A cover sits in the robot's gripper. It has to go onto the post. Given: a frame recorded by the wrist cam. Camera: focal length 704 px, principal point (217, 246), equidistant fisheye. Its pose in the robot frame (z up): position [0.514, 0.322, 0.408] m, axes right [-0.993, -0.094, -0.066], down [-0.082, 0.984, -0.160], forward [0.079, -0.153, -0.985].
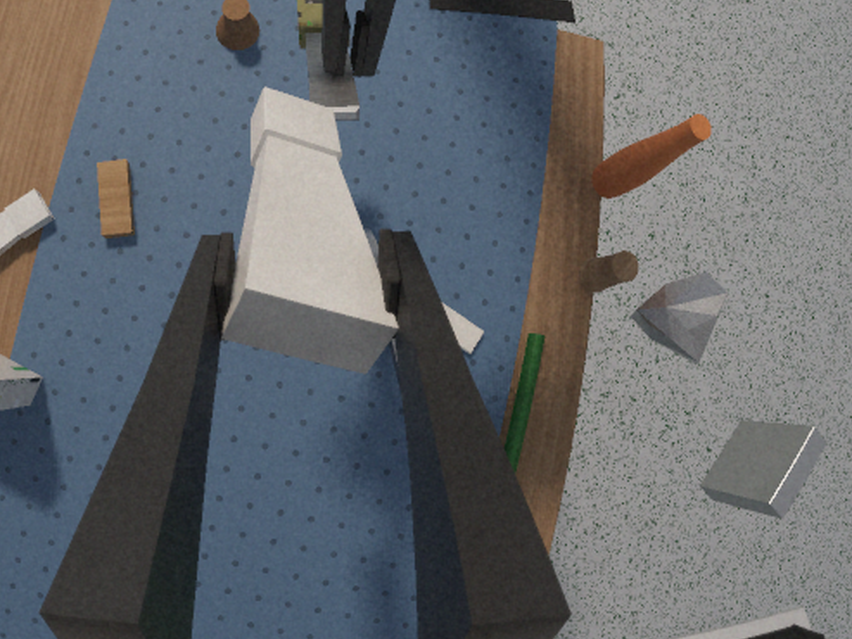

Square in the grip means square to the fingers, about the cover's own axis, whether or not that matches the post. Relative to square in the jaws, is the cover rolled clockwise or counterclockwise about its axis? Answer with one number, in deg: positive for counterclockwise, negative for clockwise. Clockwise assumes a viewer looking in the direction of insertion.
-23
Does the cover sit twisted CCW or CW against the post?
It sits twisted 23° CW.
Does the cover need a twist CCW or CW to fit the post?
It needs a 23° twist CCW.
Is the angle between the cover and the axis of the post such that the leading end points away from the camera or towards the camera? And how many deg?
towards, 1 degree
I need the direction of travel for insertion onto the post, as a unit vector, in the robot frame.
[0.03, -0.74, -0.68]
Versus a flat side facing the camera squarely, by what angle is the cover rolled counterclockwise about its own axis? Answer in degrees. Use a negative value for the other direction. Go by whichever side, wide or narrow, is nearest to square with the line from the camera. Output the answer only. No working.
-26
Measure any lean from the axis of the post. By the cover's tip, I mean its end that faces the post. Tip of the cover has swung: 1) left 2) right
1
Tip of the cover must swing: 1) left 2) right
2
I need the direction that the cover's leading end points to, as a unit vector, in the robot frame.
[0.07, -0.75, -0.66]
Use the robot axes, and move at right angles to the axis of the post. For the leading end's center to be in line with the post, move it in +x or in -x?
-x
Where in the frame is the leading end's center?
(292, 114)
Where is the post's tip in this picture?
(335, 115)
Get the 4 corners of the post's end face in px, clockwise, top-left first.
(314, 112), (356, 111), (356, 119), (315, 120)
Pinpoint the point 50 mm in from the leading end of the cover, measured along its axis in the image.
(302, 229)
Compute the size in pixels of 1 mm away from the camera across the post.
3.3
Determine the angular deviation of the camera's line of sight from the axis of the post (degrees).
28 degrees
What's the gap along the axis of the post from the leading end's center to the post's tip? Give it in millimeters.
0.6 mm
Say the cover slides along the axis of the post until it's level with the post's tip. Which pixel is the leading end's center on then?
(292, 113)
